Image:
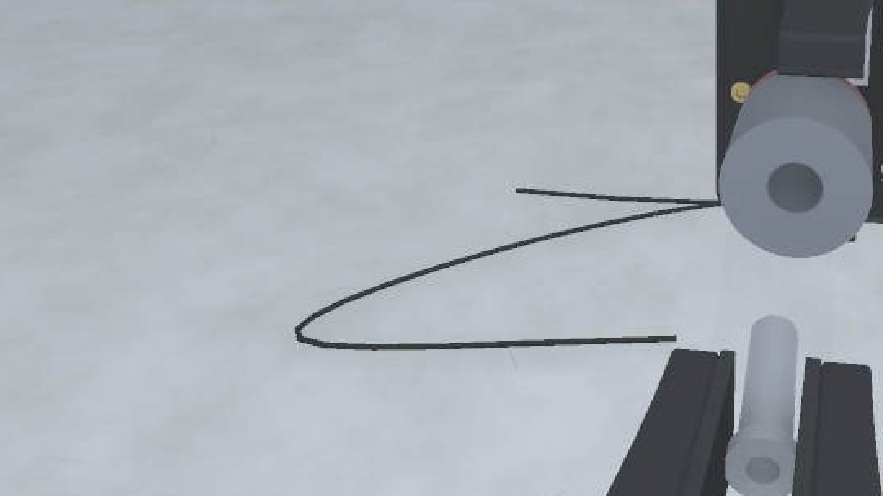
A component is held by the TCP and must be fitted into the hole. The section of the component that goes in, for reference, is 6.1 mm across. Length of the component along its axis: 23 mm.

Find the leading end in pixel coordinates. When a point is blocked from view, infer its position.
(774, 335)
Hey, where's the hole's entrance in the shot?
(795, 189)
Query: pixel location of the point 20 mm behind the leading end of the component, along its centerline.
(764, 450)
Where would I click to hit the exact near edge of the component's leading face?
(777, 315)
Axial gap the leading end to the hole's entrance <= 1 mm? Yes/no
no
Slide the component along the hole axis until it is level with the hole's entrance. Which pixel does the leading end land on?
(786, 252)
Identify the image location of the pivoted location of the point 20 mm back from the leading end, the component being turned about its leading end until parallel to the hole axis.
(757, 445)
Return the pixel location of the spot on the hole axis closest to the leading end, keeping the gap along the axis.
(783, 264)
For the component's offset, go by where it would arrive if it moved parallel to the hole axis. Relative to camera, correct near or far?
Near
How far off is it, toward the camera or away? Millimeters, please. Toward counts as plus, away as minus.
-10.5 mm
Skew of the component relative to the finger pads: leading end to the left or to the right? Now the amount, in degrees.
left, 2 degrees
